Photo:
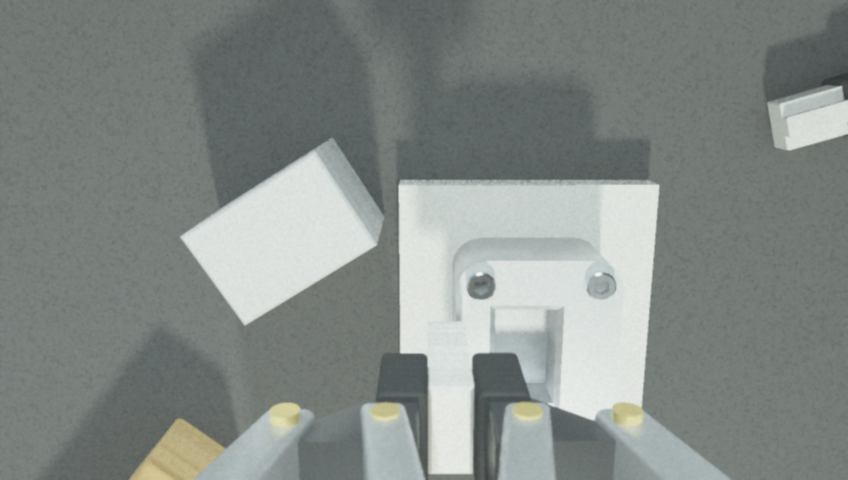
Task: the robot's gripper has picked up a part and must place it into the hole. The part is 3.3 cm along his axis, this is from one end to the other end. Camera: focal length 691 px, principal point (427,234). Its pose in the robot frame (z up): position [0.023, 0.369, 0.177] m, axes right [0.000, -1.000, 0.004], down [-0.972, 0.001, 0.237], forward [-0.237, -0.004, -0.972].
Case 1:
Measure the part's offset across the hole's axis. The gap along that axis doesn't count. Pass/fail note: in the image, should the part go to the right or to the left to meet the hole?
To the right
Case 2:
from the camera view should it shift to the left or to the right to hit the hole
to the right
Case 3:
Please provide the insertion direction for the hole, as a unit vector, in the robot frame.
[0.00, 0.00, -1.00]
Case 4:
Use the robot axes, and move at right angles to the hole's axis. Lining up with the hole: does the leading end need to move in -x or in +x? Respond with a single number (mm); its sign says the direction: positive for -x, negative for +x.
2
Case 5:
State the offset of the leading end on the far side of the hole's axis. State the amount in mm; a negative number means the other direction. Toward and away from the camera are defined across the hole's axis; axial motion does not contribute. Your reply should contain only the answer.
-6
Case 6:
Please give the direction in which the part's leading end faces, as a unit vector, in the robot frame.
[0.00, 0.00, -1.00]
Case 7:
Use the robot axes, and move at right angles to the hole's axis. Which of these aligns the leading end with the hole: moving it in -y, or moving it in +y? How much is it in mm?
19 mm -y
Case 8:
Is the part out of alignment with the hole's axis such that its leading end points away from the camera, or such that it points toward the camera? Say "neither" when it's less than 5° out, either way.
neither
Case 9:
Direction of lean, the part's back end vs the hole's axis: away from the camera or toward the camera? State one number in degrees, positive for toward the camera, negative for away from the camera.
-0.2
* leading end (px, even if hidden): (445,356)
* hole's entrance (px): (525,359)
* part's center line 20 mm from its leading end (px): (448,398)
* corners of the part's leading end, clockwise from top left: (430,323), (460,323), (459,389), (430,389)
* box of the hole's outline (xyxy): [493, 311, 558, 406]
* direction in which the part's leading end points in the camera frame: [-0.01, -0.24, 0.97]
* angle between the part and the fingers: 0.0°
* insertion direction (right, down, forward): [0.00, -0.24, 0.97]
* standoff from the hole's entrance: 2 mm
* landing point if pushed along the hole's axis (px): (444,352)
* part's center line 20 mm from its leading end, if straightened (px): (448,398)
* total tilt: 0.2°
